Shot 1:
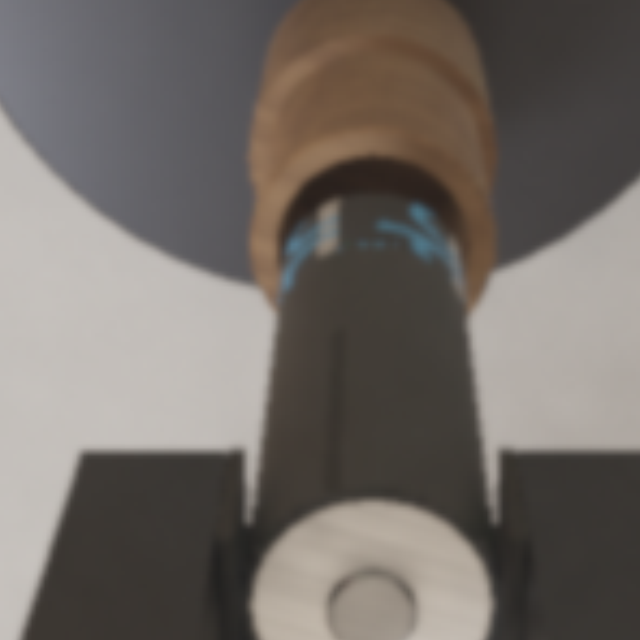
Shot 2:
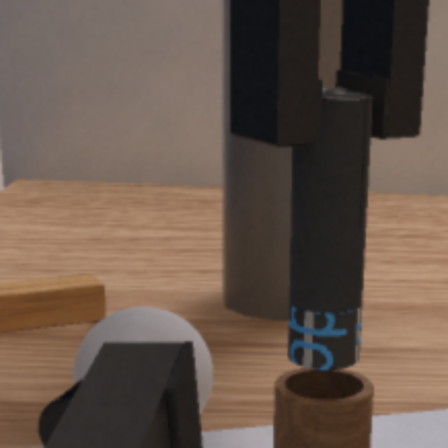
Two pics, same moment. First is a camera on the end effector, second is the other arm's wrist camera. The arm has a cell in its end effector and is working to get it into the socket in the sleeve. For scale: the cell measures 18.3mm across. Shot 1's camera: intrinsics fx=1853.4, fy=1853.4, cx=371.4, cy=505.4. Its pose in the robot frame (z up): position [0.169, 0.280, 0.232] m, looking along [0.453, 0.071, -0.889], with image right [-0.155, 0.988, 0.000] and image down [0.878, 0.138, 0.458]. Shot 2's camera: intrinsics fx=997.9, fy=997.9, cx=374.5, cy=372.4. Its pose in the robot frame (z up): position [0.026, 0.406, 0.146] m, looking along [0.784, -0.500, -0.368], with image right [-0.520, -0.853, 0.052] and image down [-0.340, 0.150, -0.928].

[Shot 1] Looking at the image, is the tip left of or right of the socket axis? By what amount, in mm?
0 mm
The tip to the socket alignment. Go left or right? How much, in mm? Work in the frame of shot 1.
0 mm
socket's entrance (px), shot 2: [324, 384]
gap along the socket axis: 7 mm
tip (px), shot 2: [323, 357]
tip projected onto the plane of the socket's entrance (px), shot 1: [371, 256]
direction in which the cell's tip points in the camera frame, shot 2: [-0.05, 0.93, 0.37]
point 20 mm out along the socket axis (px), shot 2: [327, 309]
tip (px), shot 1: [371, 280]
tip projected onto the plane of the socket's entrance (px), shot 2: [322, 383]
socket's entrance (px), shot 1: [373, 249]
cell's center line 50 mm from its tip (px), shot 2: [330, 159]
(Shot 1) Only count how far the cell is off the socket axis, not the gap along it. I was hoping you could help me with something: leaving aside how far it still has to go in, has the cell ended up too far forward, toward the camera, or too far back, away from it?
back
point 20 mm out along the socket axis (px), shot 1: [373, 320]
